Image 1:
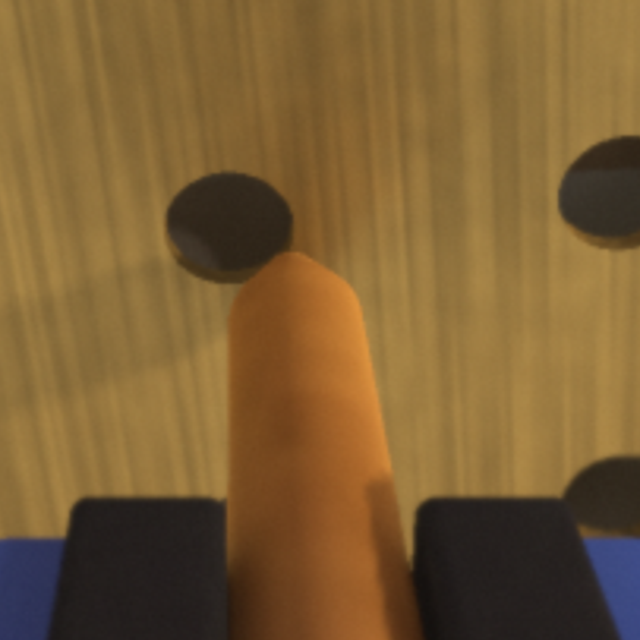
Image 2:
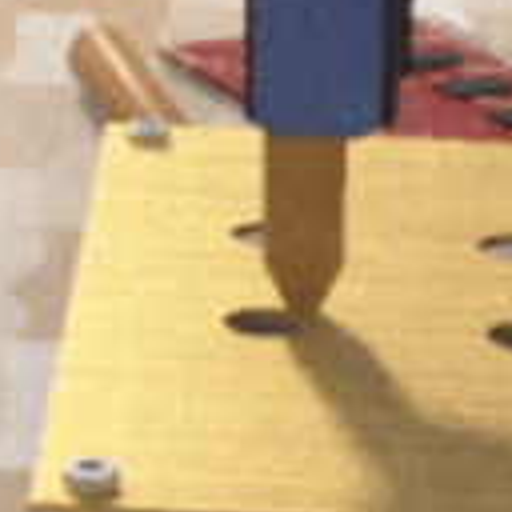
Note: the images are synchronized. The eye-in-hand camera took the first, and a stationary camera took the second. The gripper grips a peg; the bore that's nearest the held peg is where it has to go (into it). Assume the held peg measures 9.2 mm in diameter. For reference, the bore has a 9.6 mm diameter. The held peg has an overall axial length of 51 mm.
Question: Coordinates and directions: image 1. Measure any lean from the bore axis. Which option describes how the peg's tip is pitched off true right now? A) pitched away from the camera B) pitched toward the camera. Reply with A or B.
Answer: A

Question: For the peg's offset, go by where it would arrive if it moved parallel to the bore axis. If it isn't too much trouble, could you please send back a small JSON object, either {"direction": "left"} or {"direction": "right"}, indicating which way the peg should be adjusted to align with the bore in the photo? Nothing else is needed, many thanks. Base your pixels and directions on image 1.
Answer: {"direction": "left"}

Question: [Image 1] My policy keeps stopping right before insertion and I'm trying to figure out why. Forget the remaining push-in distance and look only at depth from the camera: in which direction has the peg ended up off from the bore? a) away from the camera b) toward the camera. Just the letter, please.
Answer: a

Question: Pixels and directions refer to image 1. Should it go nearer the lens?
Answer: Yes
